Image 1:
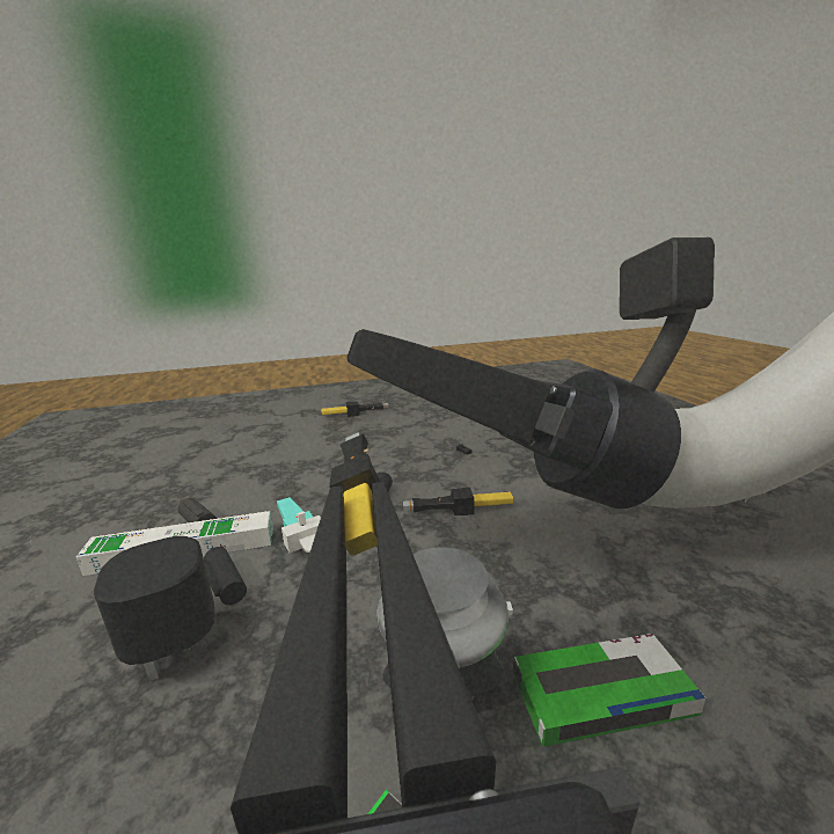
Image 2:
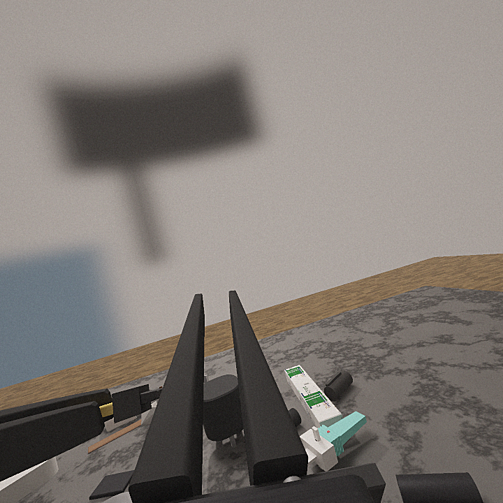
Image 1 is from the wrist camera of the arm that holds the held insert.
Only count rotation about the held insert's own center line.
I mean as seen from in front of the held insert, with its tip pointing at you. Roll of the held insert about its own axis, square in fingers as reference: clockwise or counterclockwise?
clockwise

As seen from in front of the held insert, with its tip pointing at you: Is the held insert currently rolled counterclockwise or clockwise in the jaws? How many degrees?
clockwise, 20 degrees

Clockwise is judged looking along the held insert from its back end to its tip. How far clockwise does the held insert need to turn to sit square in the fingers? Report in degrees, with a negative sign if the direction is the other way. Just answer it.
20

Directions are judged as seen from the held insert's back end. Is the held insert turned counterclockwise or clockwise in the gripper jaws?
counterclockwise
